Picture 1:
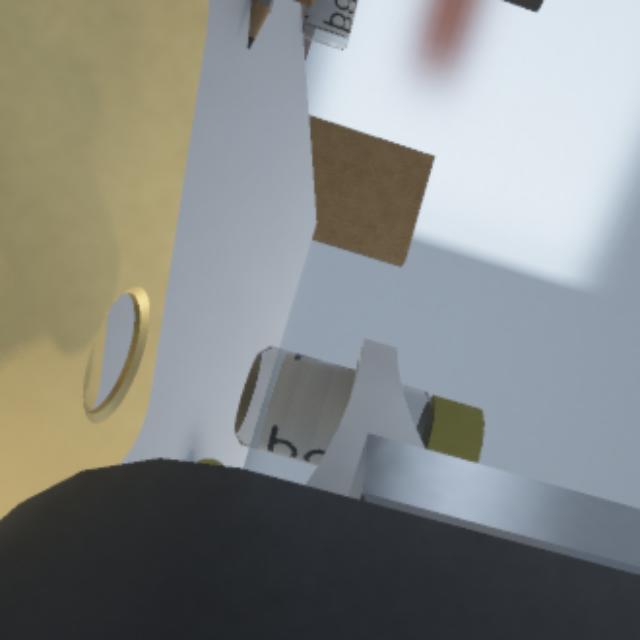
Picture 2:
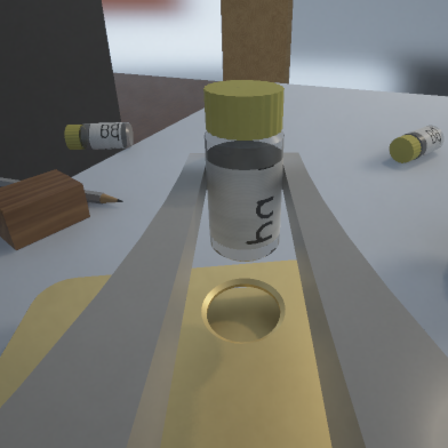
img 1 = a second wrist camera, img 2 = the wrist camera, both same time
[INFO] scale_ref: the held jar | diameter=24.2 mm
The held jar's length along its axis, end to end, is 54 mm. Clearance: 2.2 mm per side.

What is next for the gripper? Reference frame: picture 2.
It's lined up and straight, so slide it straight in.
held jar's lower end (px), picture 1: [248, 392]
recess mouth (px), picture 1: [119, 354]
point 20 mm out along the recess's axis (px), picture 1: [205, 379]
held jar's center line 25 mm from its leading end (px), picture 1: [350, 421]
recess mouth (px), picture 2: [243, 307]
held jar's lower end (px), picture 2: [245, 242]
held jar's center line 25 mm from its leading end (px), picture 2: [244, 179]
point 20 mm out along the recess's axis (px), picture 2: [243, 266]
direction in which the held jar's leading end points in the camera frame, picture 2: [-0.01, 0.90, 0.43]
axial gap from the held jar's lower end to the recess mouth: 30.1 mm
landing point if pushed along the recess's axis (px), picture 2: [245, 305]
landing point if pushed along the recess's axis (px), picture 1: [120, 356]
